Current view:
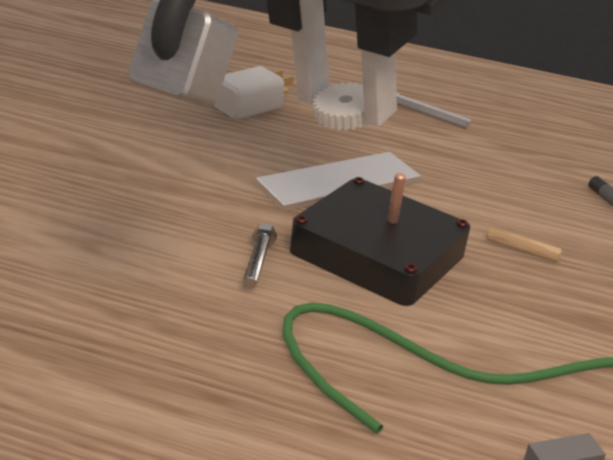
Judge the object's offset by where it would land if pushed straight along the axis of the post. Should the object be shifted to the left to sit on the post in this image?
No

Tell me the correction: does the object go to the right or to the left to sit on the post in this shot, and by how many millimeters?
To the right, 36 millimeters

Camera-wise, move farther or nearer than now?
Nearer

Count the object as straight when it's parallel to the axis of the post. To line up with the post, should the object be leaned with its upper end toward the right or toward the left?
Its upper end should be leaned toward the right.

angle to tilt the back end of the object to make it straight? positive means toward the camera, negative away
-9°

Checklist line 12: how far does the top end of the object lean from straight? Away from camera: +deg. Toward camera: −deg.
-9°
